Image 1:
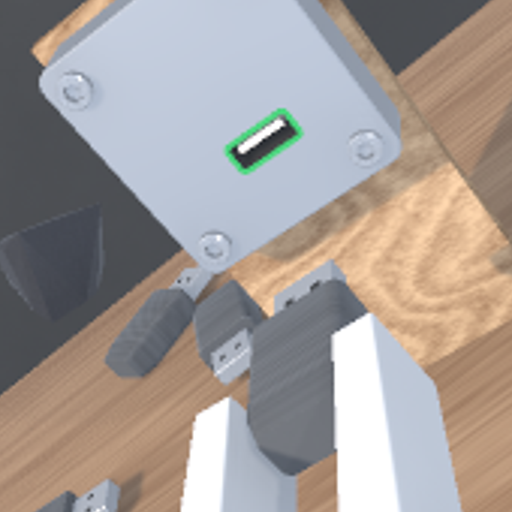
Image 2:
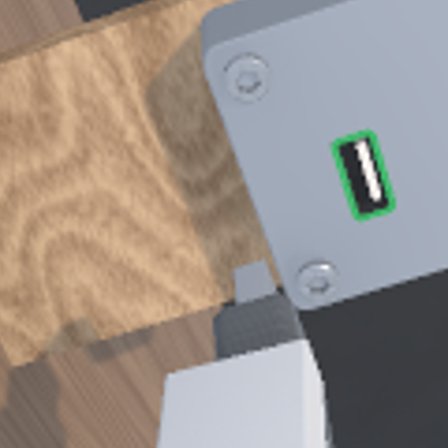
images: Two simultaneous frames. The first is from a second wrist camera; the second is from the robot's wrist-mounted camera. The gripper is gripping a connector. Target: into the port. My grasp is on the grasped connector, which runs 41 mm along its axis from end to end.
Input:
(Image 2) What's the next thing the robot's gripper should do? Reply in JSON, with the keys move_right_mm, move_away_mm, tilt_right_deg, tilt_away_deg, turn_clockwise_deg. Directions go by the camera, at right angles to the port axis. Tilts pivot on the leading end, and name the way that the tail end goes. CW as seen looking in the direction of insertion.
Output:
{"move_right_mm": 17.0, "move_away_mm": -1.3, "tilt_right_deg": 0, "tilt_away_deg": -3, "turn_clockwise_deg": 0}
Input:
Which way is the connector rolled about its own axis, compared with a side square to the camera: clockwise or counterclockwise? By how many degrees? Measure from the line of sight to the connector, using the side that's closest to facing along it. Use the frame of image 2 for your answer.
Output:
12° counterclockwise
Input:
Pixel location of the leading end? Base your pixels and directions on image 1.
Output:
[310, 286]
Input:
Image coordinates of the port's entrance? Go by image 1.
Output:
[263, 142]
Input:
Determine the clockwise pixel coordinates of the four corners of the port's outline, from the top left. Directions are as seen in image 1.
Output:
[228, 150], [282, 112], [298, 133], [244, 170]
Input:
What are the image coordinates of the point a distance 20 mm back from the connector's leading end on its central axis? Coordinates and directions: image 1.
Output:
[311, 352]
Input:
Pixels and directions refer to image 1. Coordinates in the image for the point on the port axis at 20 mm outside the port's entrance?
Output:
[254, 194]
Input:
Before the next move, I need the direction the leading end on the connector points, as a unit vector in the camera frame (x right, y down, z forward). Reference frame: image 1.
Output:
[0.00, -0.58, 0.81]
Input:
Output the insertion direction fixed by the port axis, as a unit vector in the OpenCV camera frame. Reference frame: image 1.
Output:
[0.04, -0.60, 0.80]
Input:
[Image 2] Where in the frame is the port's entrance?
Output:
[364, 176]
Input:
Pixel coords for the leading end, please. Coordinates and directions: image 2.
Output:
[262, 297]
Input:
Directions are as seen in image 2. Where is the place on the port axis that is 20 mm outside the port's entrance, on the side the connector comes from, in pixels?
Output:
[381, 246]
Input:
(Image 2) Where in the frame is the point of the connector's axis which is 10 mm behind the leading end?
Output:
[267, 343]
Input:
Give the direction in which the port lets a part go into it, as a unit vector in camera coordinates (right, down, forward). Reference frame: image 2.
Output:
[-0.06, -0.62, 0.78]
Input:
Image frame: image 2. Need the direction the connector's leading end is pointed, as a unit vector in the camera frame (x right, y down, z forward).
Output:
[-0.07, -0.66, 0.75]
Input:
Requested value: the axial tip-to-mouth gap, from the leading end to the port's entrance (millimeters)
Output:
25.3
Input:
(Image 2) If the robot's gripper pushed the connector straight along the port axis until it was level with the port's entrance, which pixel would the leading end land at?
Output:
[252, 205]
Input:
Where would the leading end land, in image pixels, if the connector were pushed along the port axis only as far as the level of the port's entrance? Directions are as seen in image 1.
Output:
[315, 213]
